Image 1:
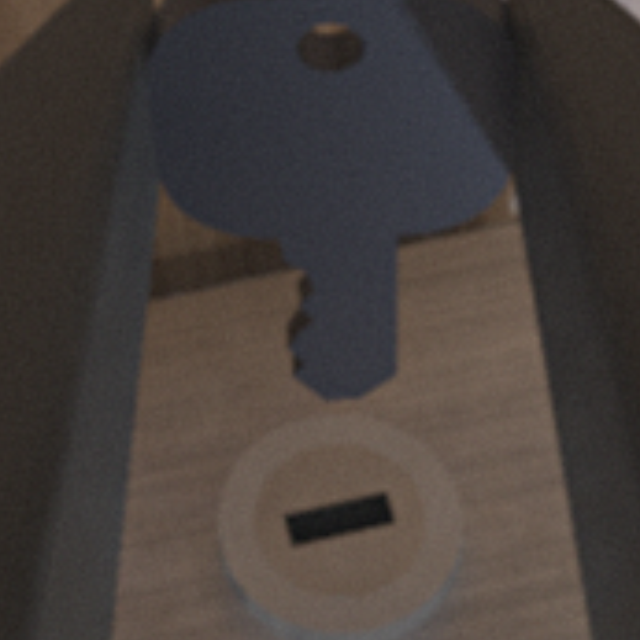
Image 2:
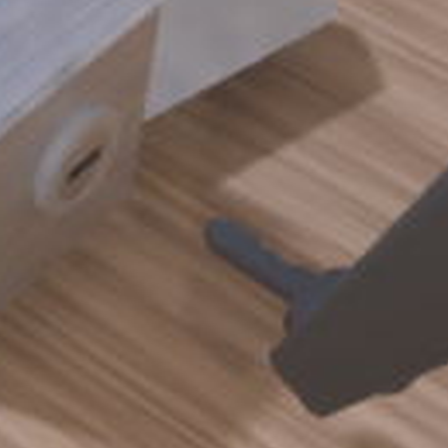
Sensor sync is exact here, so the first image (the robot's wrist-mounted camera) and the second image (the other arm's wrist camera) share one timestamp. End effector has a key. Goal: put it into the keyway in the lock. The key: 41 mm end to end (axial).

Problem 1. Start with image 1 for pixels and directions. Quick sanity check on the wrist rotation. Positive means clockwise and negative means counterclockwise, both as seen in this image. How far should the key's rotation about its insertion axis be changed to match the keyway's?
-14°
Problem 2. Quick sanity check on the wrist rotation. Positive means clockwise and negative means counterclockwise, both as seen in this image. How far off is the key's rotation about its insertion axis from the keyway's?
14°
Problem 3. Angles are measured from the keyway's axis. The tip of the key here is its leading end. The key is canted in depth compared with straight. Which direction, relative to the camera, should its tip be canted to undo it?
Away from the camera
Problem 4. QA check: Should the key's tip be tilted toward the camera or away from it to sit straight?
The tip should be tilted 2° away from the camera.
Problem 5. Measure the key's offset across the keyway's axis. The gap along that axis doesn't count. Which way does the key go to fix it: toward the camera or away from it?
Away from the camera, 3.3 mm.
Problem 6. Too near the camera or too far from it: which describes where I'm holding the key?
Too near the camera.
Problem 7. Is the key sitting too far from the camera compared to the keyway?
No
